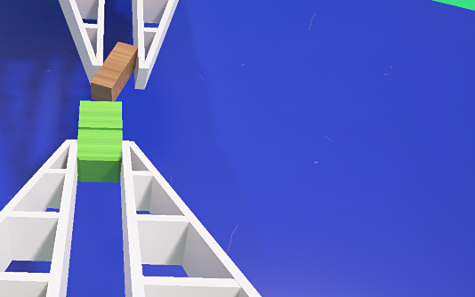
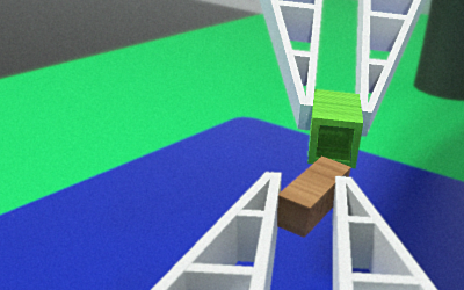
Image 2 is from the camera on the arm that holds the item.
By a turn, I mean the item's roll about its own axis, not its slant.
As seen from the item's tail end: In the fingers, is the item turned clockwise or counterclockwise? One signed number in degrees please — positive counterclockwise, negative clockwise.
-7
